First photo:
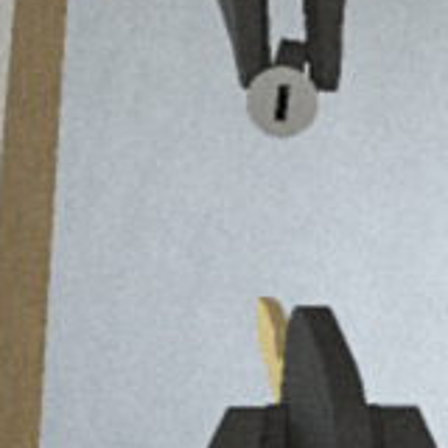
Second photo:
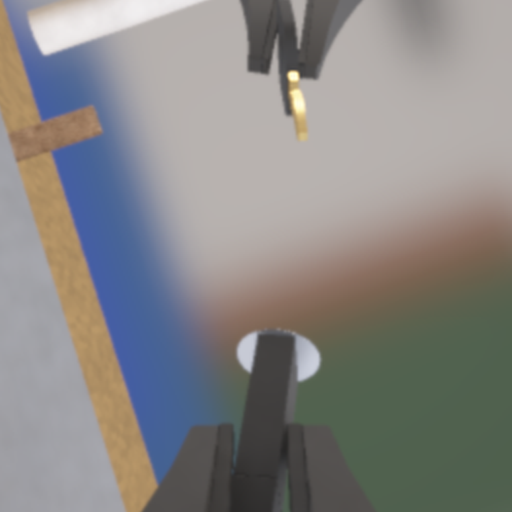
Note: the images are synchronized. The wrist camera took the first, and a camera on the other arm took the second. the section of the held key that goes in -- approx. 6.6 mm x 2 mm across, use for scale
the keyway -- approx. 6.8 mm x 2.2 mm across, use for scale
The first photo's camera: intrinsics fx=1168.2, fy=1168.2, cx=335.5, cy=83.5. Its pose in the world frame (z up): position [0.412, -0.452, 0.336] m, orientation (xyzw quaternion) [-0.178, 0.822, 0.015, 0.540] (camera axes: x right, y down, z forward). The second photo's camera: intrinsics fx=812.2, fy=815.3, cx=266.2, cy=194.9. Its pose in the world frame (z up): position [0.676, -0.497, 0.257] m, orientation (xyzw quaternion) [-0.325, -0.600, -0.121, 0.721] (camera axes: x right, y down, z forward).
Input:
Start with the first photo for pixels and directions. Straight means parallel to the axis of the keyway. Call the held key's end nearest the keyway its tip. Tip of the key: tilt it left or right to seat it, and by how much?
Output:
Right by 12°

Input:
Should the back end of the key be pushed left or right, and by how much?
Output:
Left, 12°

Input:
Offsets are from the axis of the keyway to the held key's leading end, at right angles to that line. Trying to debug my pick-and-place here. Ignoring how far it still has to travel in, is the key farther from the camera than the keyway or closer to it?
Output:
Farther

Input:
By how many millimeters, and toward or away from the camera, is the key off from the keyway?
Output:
7.7 mm away from the camera.

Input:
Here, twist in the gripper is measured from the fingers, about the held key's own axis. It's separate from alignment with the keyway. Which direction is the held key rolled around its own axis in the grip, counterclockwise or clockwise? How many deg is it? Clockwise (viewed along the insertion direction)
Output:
6° clockwise

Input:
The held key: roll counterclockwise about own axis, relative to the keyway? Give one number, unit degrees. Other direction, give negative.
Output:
+2

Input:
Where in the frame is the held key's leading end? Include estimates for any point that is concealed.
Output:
(264, 305)

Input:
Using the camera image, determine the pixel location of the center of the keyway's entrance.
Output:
(282, 103)

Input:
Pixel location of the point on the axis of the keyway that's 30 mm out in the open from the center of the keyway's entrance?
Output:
(270, 151)

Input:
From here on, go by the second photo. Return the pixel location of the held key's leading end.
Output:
(303, 136)

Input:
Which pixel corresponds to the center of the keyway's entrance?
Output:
(278, 357)

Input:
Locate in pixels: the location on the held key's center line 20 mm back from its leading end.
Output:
(293, 88)

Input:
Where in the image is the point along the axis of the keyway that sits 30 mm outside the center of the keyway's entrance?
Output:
(297, 223)

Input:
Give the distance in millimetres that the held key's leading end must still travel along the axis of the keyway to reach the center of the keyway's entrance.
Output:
67.2 mm

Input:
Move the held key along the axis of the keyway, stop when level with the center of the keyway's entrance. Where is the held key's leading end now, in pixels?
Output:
(264, 388)

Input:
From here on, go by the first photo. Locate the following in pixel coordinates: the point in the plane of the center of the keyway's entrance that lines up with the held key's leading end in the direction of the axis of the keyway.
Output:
(292, 148)

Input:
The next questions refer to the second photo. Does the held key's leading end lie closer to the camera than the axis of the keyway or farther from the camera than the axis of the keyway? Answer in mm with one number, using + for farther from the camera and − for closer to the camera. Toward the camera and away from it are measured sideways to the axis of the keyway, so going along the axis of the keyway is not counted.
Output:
+8.3

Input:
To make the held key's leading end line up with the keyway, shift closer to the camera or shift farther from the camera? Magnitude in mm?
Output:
8.3 mm closer

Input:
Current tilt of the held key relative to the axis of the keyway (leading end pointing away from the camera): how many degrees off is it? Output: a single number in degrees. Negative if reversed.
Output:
-2

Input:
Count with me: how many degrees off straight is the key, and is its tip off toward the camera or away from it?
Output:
2 degrees, toward the camera.
